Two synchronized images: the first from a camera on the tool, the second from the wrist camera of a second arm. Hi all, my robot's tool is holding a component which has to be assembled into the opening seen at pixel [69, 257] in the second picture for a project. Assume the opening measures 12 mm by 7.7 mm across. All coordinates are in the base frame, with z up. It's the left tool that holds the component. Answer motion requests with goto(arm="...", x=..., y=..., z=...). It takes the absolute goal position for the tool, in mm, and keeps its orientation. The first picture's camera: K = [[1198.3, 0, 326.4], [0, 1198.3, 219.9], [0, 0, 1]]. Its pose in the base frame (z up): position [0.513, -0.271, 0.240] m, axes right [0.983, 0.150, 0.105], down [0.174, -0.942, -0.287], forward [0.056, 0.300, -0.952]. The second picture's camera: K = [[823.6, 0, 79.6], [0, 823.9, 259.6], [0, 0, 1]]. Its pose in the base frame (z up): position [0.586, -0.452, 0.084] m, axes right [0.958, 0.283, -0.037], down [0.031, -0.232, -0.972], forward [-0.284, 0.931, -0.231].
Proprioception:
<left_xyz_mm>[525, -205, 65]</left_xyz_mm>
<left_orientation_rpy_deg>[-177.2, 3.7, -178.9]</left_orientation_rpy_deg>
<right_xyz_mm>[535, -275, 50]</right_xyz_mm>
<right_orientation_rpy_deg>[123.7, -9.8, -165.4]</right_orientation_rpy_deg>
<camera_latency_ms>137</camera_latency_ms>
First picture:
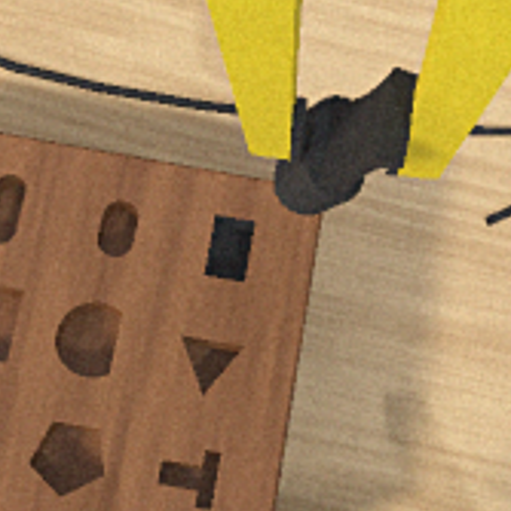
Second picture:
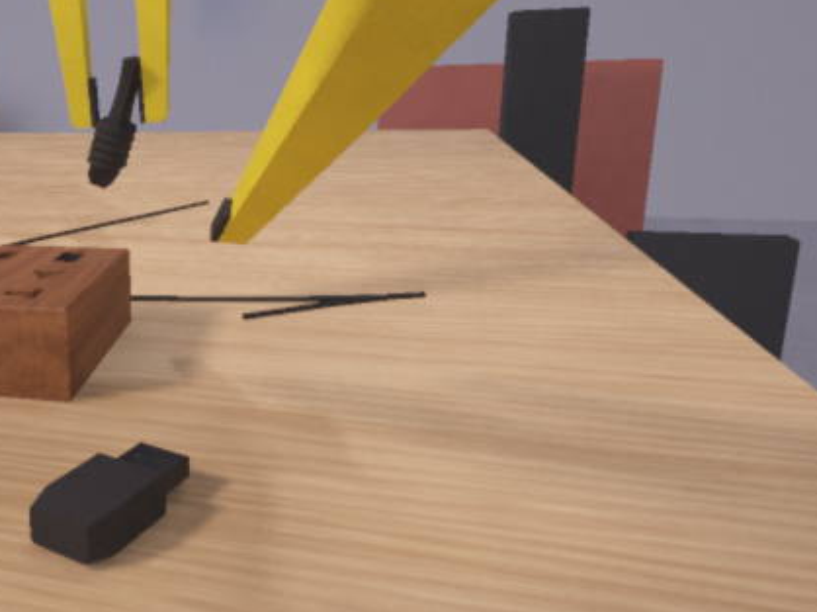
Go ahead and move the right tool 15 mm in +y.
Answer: goto(arm="right", x=535, y=-260, z=50)
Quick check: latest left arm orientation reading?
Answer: [-177.2, 3.7, -178.9]
